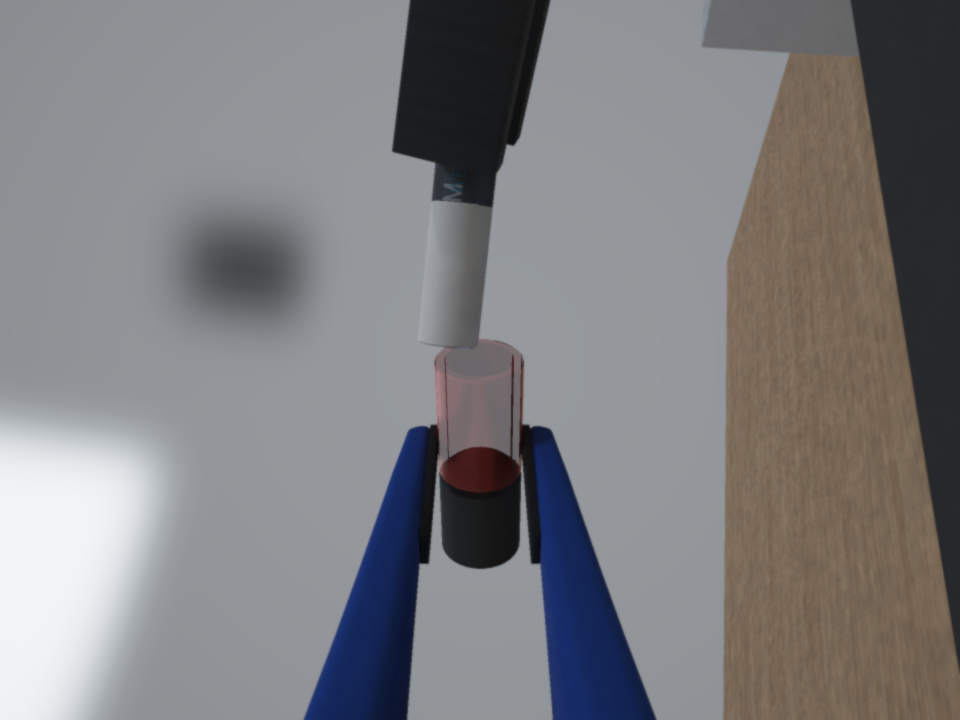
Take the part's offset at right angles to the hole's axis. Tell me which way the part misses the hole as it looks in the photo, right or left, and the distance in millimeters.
Left, 5.5 millimeters

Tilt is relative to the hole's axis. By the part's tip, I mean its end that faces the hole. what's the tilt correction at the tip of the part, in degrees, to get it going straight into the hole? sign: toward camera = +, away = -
-22°

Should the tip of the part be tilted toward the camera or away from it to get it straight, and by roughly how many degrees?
Away from the camera, 22°

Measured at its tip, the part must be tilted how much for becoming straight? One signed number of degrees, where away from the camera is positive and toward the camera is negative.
+22°

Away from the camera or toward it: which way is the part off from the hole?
toward

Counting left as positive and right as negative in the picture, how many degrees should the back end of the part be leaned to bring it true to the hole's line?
7°

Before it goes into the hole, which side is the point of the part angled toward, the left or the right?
It's angled toward the left.

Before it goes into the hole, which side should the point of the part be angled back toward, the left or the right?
It should be angled back toward the right.
